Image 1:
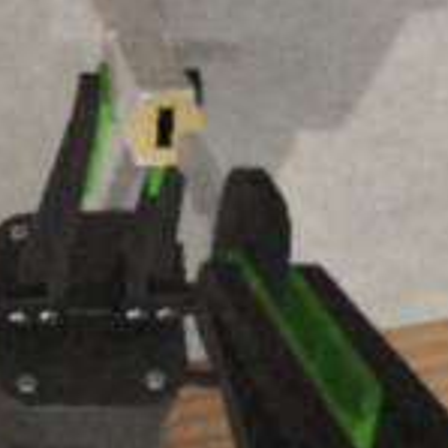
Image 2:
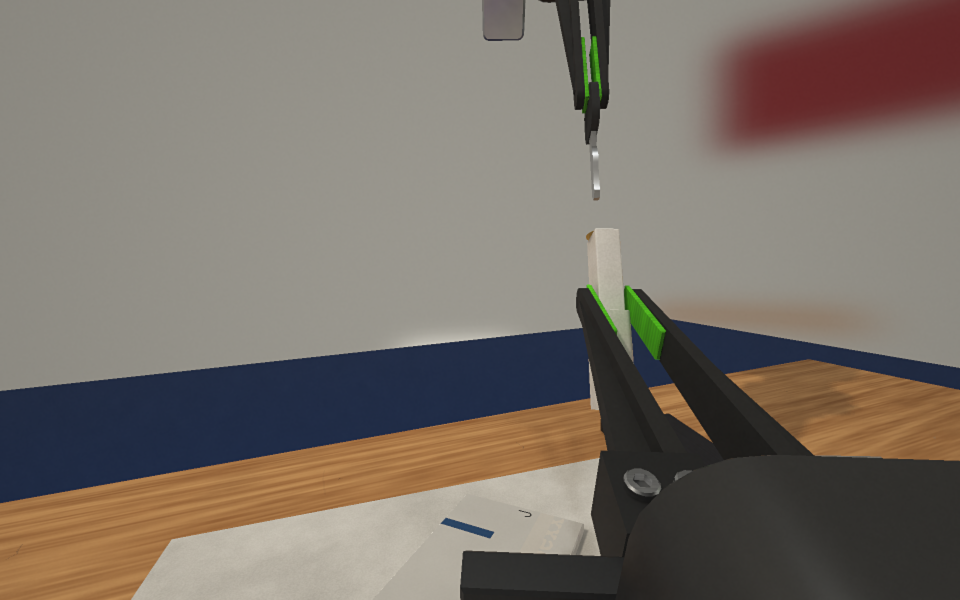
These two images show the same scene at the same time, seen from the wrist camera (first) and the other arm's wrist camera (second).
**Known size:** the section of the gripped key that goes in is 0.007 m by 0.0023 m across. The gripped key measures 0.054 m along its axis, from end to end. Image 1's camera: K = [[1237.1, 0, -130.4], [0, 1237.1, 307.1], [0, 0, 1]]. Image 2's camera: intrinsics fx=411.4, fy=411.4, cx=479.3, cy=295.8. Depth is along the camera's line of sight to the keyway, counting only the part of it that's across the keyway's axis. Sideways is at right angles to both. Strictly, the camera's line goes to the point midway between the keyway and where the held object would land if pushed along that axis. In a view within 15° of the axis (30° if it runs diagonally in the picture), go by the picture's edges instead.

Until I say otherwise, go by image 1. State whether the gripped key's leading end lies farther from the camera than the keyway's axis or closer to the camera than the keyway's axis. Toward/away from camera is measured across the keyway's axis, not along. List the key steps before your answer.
Image 1: leading end at (183, 145), keyway at (165, 127)
Image 2: leading end at (596, 199), keyway at (602, 235)
Let g be the gap along the axis, d the offset away from image 1's camera, and s the offset to the right in image 1
s ≈ 1.4 mm
In image 1 it looks 3.9 mm out along the axis: 0.39 g + 0.92 d - 0.01 s = 3.9
In image 2 it looks 15.7 mm out along the axis: 0.91 g + 0.29 d - 0.28 s = 15.7
Solving: g = 18.9 mm, d = -3.7 mm
Final answer: Closer
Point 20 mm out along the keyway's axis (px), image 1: (186, 170)
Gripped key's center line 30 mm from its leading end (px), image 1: (224, 222)
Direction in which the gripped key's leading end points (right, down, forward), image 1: [0.04, -0.47, 0.88]
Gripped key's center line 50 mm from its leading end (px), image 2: (590, 101)
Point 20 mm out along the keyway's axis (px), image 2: (599, 191)
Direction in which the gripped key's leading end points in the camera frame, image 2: [-0.03, 0.96, -0.28]
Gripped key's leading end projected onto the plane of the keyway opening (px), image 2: (598, 239)
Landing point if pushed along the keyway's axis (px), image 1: (163, 106)

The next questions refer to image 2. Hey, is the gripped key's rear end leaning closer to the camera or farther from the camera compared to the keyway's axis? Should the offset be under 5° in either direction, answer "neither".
neither

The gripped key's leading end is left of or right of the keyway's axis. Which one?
Left

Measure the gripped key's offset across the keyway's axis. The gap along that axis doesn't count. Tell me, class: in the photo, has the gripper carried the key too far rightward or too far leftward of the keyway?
It has carried it too far leftward.
